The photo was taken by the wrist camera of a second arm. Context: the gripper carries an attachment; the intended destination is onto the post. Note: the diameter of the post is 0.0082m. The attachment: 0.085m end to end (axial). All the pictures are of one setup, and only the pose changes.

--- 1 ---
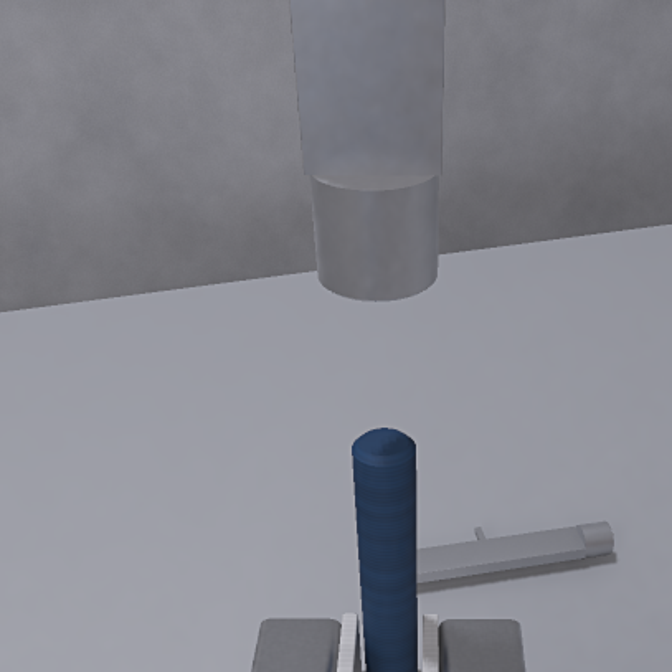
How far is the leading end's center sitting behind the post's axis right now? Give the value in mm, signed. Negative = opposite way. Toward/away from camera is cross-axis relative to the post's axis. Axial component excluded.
0.0

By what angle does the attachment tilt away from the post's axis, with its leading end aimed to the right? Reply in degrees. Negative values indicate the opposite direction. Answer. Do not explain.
0

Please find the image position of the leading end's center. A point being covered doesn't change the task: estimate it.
(377, 276)

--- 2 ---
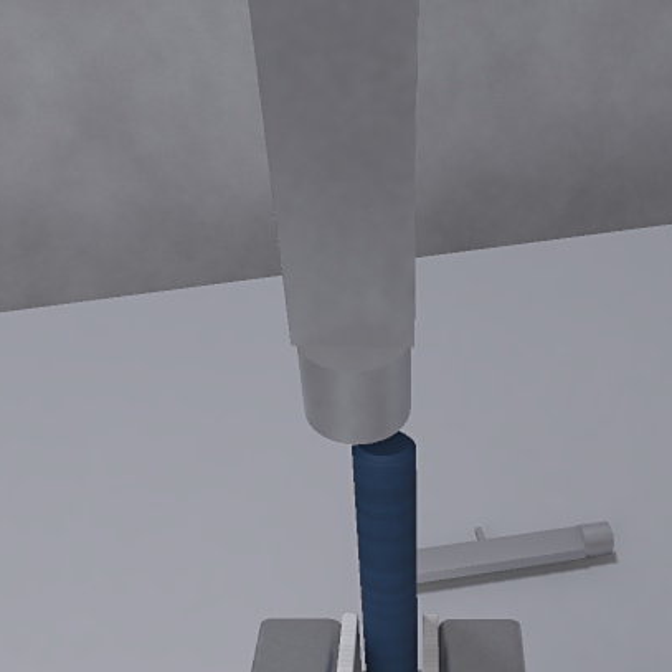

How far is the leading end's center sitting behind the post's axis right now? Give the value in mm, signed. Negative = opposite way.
1.3

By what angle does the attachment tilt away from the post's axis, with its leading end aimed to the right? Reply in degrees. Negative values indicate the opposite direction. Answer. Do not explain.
0

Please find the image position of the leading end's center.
(357, 408)

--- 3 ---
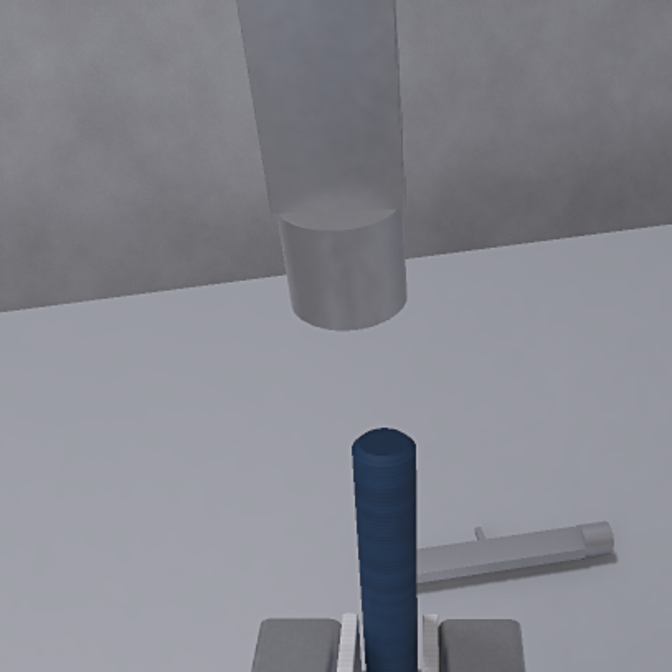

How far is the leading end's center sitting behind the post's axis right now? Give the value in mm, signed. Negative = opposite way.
1.5

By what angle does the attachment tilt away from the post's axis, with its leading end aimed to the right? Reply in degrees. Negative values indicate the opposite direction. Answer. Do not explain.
2

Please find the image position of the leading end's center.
(349, 301)

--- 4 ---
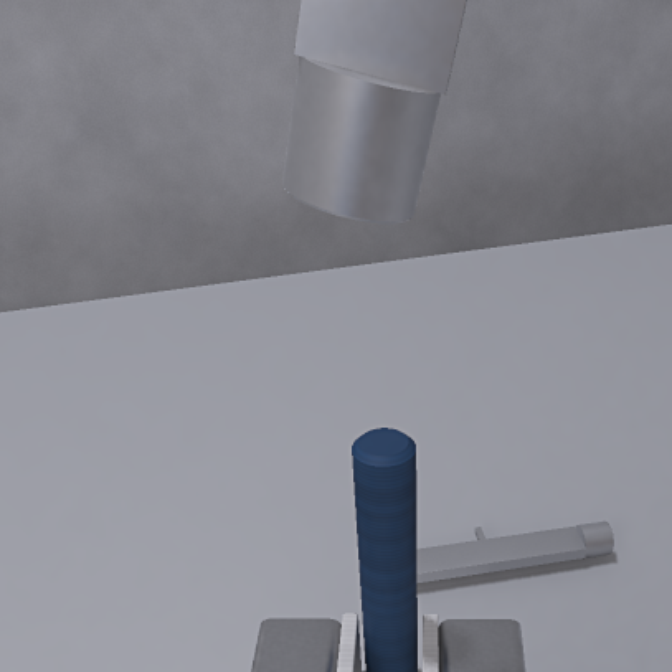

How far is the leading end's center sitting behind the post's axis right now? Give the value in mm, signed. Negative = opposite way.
-5.4

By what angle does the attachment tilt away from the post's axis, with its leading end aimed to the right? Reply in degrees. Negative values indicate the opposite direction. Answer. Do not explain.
-14

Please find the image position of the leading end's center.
(348, 200)

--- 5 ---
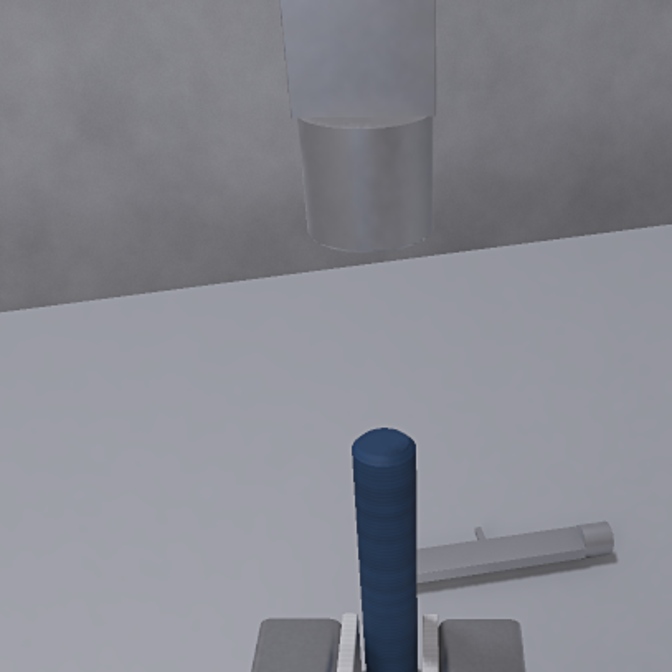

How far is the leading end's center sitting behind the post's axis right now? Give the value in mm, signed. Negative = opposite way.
-1.3

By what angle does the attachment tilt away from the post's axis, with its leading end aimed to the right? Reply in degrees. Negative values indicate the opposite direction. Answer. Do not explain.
1

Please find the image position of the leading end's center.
(371, 230)

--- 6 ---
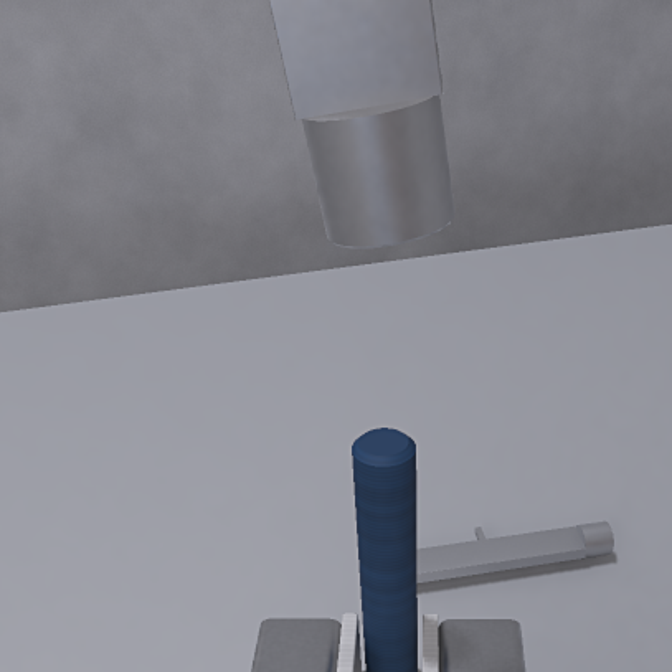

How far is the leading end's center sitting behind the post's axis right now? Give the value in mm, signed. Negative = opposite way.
-4.4

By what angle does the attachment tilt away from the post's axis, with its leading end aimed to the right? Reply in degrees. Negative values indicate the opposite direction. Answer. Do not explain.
9

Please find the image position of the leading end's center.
(391, 226)

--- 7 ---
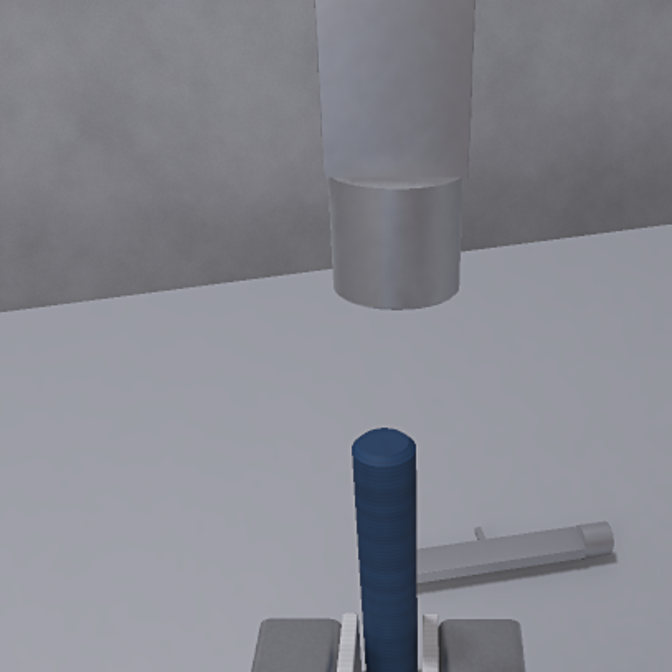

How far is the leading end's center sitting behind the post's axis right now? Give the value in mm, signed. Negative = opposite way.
-5.6

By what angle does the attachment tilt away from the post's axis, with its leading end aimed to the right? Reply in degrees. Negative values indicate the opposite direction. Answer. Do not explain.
-1

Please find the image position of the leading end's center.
(396, 288)

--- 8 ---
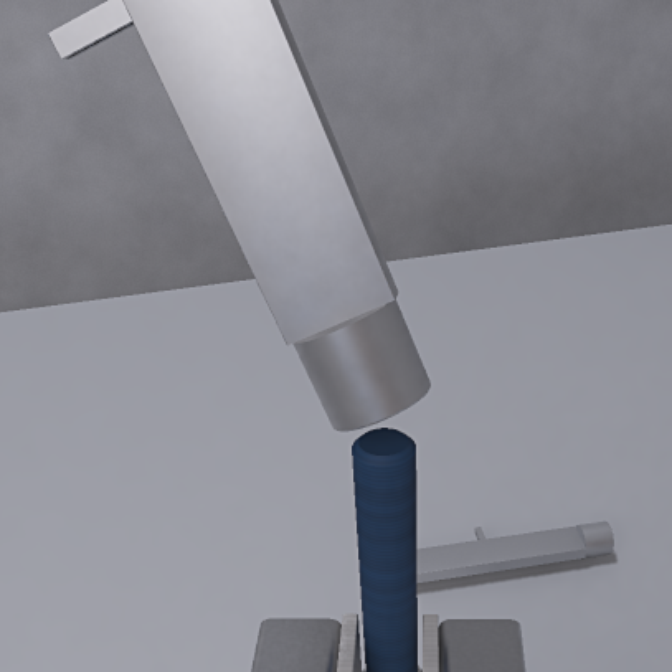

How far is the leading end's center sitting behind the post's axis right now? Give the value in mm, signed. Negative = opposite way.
0.0

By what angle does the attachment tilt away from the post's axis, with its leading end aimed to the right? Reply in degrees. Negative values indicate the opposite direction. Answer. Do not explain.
22

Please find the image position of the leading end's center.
(382, 407)
